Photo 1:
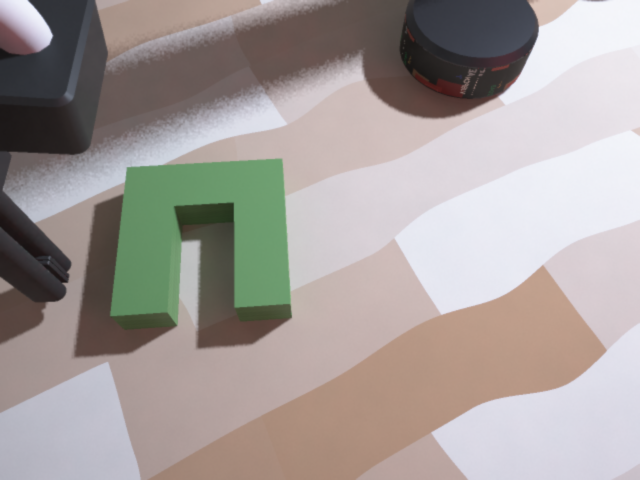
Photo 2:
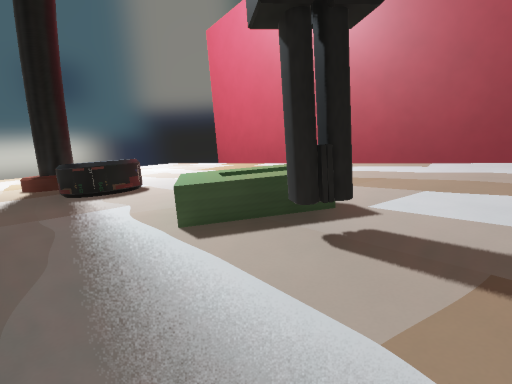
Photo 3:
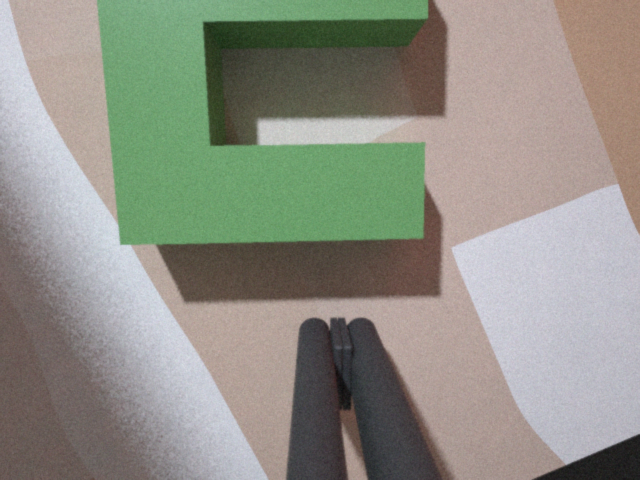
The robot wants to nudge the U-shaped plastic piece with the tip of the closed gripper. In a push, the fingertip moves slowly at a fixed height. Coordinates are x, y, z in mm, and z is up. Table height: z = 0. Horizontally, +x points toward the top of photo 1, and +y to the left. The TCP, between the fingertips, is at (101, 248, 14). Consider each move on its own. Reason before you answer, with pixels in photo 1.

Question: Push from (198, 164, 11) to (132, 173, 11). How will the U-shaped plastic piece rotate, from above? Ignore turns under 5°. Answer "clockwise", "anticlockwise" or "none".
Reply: Center of mass: (207, 232)
Path: (231, 132) to (205, 229)
Looking along the push, its line passes 1 mm right of the center of mass.
That leaves almost no lever to turn it.
Answer: none

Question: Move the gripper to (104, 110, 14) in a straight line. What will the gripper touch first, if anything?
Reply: Path of the gripper's tip: (51, 279) to (321, 274)
Height above the table: 14 mm to 14 mm
After 27 mm, a finger hits the U-shaped plastic piece at (117, 258).
Answer: The U-shaped plastic piece

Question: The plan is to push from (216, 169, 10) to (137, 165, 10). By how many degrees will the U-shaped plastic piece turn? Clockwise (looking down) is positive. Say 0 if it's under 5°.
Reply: Center of mass: (207, 232)
Path: (225, 110) to (221, 222)
Looking along the push, its line passes 7 mm left of the center of mass.
Pushing on the left turns it clockwise.
Answer: 8

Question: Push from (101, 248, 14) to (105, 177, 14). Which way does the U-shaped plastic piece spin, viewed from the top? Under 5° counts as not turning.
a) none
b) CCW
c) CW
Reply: Center of mass: (207, 232)
Path: (51, 279) to (191, 273)
Looking along the push, its line passes 25 mm right of the center of mass.
Pushing on the right turns it counterclockwise.
Answer: b

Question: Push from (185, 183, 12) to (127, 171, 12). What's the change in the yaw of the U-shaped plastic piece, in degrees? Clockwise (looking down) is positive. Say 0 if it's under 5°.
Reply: Center of mass: (207, 232)
Path: (196, 149) to (208, 236)
Looking along the push, its line passes 1 mm left of the center of mass.
That leaves almost no lever to turn it.
Answer: 0

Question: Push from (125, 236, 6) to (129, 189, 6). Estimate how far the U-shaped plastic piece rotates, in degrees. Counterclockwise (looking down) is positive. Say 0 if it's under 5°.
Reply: Center of mass: (207, 232)
Path: (89, 243) to (176, 238)
The line of the push goes through the center of mass.
That leaves almost no lever to turn it.
Answer: 0

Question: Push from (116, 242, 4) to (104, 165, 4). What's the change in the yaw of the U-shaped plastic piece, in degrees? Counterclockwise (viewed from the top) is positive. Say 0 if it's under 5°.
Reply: Center of mass: (207, 232)
Path: (76, 260) to (218, 282)
Looking along the push, its line passes 25 mm right of the center of mass.
Pushing on the right turns it counterclockwise.
Answer: 29

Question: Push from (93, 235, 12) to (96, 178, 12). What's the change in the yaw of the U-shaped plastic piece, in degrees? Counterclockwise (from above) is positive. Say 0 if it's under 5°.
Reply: Center of mass: (207, 232)
Path: (75, 295) to (188, 289)
Looking along the push, its line passes 34 mm right of the center of mass.
Pushing on the right turns it counterclockwise.
Answer: 25
